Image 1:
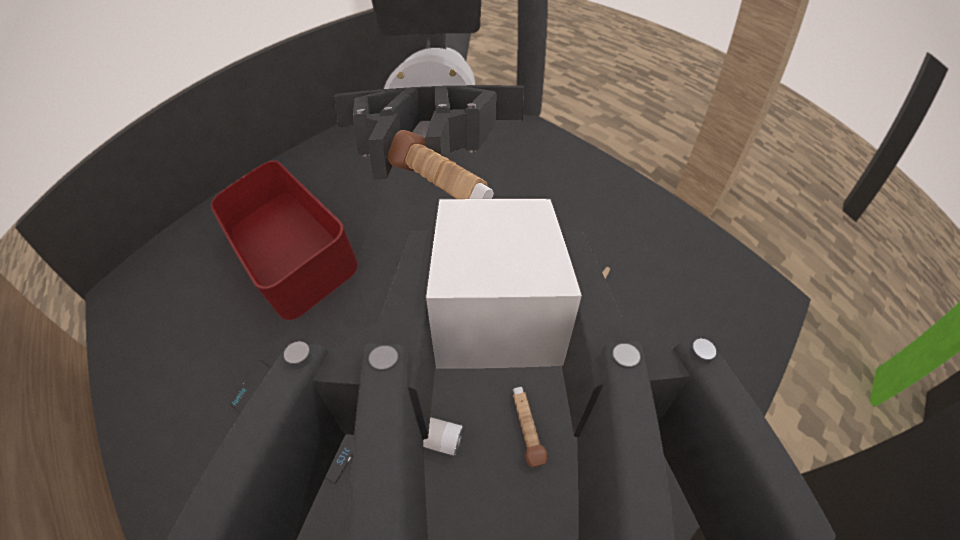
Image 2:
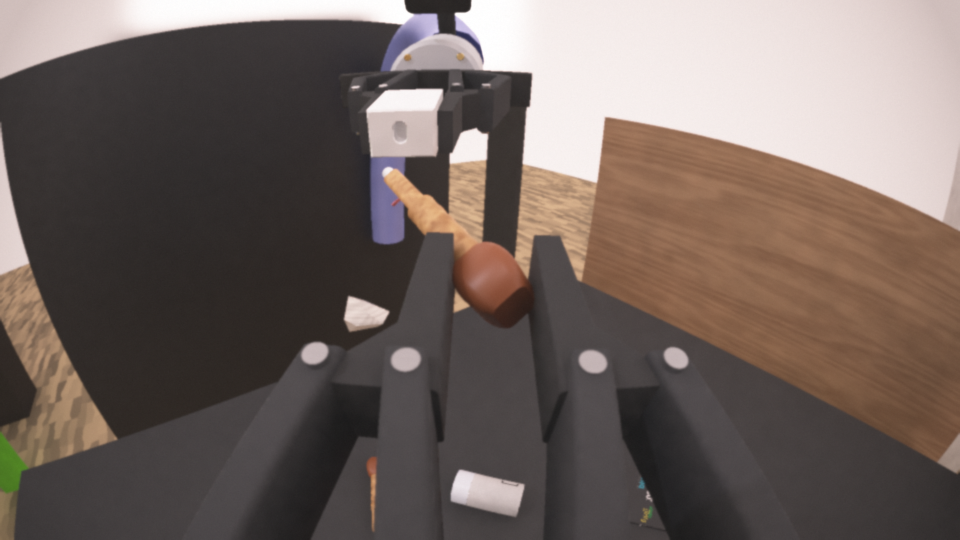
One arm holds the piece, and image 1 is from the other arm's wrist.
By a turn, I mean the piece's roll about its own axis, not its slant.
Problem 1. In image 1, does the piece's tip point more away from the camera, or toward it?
Toward
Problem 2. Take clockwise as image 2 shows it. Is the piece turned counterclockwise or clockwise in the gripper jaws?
Counterclockwise
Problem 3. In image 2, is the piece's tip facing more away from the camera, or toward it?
Away
